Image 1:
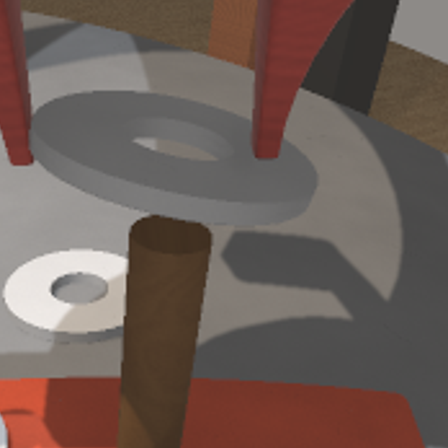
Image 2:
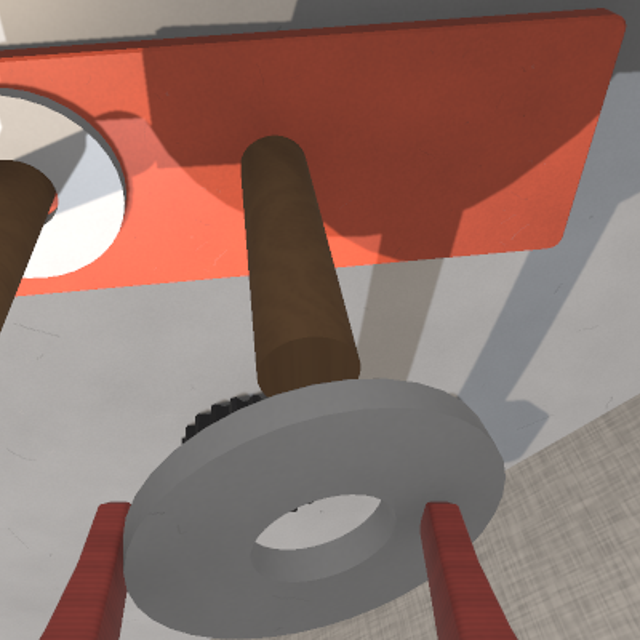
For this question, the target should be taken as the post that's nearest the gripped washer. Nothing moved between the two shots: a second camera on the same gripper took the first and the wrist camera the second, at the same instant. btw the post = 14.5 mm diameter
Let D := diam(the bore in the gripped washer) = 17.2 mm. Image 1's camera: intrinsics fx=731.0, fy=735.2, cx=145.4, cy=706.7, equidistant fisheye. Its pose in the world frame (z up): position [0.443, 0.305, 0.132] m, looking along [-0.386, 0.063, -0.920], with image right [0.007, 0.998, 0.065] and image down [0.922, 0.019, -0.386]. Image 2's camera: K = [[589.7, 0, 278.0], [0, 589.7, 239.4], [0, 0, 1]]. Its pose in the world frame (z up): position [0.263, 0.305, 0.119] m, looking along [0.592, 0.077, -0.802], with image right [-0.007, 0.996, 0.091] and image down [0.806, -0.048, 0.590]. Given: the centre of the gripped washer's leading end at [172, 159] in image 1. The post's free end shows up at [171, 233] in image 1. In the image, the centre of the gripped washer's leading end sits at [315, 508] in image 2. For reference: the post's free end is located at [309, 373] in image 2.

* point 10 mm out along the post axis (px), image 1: [176, 184]
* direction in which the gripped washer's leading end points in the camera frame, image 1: [-0.20, 0.41, 0.89]
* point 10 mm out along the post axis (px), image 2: [319, 436]
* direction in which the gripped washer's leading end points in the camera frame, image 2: [-0.22, -0.55, 0.80]
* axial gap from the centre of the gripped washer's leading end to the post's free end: 17 mm
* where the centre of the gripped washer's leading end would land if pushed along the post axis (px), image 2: [298, 395]
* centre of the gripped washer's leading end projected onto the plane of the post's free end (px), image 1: [163, 245]

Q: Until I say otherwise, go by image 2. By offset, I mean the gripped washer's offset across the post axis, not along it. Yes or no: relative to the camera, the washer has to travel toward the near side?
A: Yes

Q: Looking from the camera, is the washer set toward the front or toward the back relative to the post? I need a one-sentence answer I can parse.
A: It is set toward the back.

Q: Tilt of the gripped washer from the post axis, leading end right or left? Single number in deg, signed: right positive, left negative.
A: -8

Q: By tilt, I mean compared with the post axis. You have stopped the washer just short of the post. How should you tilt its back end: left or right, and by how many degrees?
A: Left, 8°

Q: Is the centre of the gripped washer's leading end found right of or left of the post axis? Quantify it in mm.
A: left, 2 mm

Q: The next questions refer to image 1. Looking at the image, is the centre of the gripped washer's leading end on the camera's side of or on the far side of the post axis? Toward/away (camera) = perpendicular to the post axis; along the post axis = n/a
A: camera's side

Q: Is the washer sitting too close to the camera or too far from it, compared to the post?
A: Too close
